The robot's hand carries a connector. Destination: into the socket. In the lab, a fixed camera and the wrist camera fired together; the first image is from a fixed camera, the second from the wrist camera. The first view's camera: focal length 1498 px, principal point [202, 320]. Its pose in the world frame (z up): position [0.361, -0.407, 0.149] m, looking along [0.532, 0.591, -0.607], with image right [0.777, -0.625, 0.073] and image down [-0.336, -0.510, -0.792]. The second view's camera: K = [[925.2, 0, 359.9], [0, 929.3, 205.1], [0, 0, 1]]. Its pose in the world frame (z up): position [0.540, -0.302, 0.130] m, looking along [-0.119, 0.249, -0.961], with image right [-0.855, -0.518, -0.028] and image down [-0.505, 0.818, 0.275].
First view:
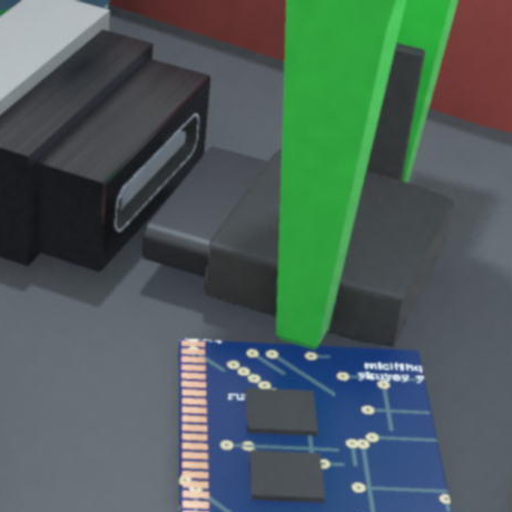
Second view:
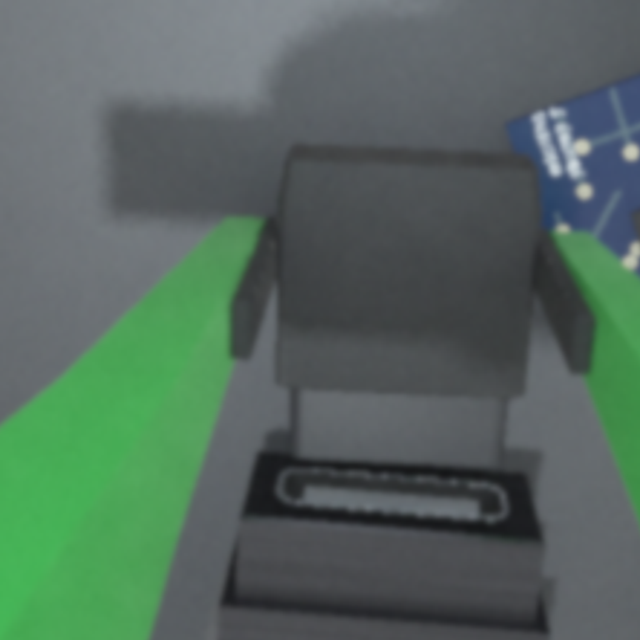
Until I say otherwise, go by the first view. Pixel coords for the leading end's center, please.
[178, 200]

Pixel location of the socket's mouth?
[158, 170]

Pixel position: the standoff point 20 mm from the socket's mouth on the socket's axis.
[266, 203]

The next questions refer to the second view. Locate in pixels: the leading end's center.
[395, 450]

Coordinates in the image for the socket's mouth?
[392, 493]

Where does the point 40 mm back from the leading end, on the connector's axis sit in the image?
[409, 186]

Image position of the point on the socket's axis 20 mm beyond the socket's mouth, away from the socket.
[404, 365]

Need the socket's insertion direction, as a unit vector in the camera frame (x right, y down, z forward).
[-0.08, 0.96, 0.28]

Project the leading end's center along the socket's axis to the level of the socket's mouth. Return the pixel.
[393, 475]

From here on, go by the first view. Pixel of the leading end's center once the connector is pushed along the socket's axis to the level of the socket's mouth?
[156, 193]

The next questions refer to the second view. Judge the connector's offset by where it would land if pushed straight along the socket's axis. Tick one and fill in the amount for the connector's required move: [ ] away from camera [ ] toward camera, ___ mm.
Toward camera, 4.6 mm

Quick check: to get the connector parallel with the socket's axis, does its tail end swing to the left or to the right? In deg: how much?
right, 2.3°

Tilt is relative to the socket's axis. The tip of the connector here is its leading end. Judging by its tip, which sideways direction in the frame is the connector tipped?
Right

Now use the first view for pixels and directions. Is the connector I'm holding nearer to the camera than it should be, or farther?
It's farther than it should be.

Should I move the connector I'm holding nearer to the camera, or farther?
I should move it nearer.
